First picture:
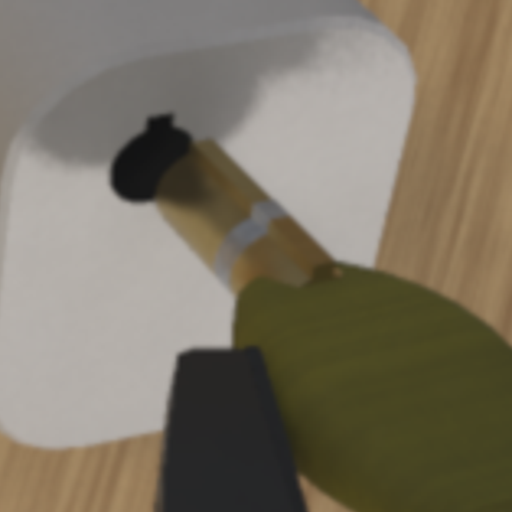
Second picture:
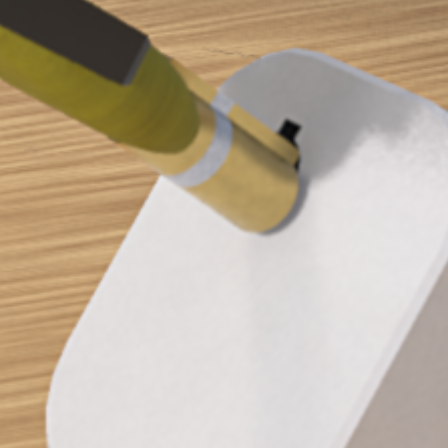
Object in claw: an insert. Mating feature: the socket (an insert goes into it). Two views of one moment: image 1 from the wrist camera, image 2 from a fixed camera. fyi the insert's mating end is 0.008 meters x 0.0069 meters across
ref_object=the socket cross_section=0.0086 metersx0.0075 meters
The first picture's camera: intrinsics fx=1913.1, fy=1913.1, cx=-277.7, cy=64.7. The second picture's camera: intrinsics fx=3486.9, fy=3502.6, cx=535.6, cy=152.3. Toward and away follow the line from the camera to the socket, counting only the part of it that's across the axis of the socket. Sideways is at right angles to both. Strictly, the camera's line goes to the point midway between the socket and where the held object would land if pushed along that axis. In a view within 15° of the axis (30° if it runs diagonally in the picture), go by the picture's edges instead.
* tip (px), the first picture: (192, 186)
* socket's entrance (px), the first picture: (152, 165)
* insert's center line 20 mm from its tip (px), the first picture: (340, 340)
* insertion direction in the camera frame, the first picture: [-0.27, -0.54, 0.80]
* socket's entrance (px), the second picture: (265, 173)
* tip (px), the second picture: (266, 196)
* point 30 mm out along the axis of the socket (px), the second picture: (9, 17)
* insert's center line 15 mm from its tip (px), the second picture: (151, 114)
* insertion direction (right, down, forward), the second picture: [0.60, 0.40, 0.69]
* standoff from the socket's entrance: 1.3 mm
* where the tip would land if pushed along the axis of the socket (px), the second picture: (276, 202)
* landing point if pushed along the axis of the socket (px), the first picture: (185, 176)

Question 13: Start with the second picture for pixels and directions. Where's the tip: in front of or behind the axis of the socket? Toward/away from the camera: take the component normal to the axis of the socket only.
in front

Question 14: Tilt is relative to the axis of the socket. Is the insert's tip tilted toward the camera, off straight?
No.

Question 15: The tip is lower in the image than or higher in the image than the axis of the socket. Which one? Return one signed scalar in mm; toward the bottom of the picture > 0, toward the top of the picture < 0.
1.6

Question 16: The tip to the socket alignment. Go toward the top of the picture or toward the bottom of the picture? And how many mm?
up, 1.6 mm

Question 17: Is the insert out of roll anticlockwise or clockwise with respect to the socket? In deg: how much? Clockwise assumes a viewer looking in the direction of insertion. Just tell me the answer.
0°

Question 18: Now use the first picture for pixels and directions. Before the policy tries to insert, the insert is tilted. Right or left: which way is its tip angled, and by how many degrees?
Left, 4 degrees

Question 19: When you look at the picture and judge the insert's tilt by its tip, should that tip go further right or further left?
The tip should go further right.

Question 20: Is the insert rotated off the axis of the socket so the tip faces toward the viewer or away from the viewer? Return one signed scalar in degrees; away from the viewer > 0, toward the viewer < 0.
1
